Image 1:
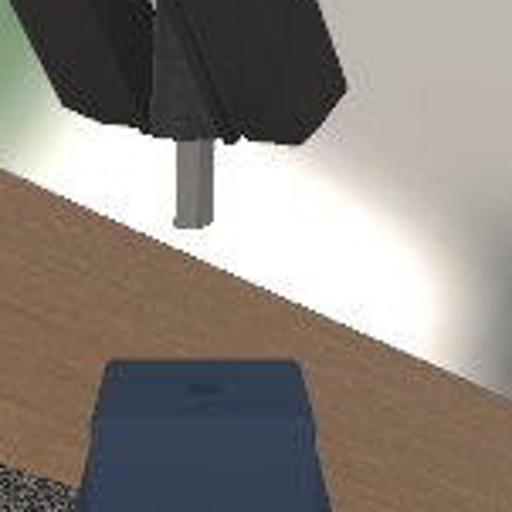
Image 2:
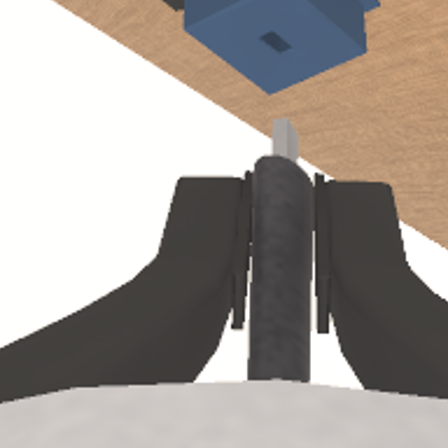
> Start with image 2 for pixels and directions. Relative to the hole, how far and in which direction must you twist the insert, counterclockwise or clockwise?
Twist it 18° counterclockwise.
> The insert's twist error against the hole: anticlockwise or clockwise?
The twist error is clockwise.
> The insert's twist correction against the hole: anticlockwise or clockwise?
The twist correction is anticlockwise.
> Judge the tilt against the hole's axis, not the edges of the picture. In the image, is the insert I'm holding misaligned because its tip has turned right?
Yes
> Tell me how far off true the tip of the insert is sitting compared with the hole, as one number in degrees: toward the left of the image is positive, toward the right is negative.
-2°
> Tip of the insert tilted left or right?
Right
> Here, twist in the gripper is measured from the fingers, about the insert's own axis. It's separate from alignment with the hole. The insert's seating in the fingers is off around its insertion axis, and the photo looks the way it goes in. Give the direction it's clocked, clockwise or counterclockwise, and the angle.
counterclockwise, 20°
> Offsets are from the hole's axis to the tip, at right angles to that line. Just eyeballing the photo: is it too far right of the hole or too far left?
It's too far right.
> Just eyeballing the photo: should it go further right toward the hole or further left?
It should go further left.
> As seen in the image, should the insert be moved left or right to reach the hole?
Left
